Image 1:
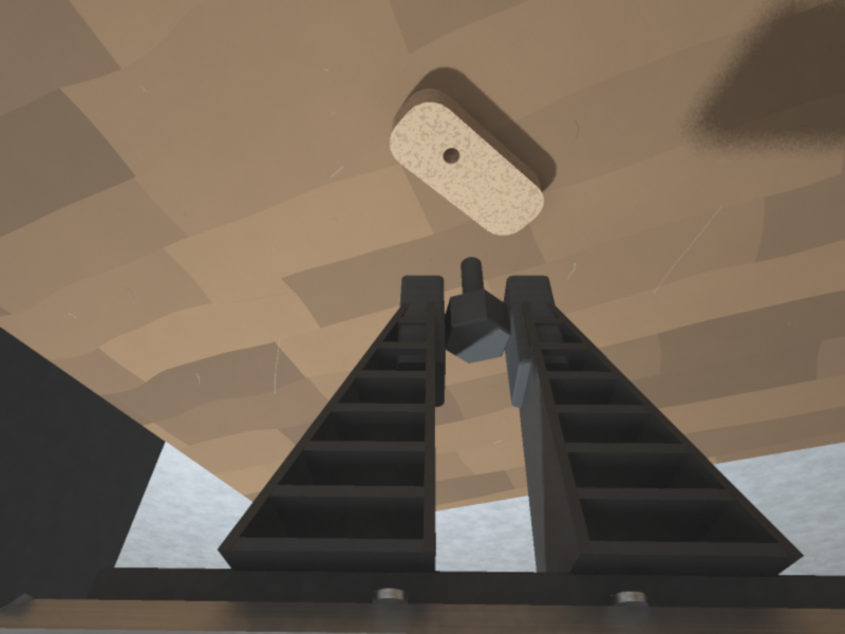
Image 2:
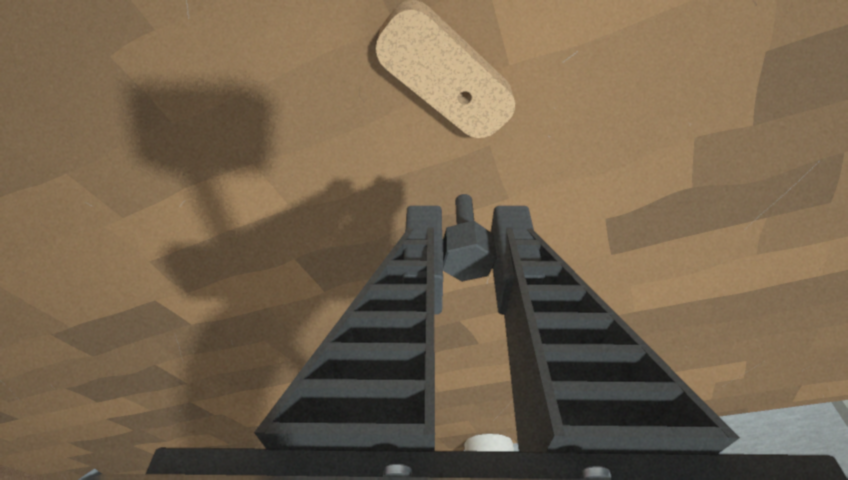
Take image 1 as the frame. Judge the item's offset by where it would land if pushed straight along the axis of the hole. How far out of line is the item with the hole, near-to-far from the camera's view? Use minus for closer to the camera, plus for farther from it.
-2 mm
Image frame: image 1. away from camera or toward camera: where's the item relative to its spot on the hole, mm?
toward camera, 2 mm
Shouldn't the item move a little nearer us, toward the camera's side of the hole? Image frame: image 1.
No
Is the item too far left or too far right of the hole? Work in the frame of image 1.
right
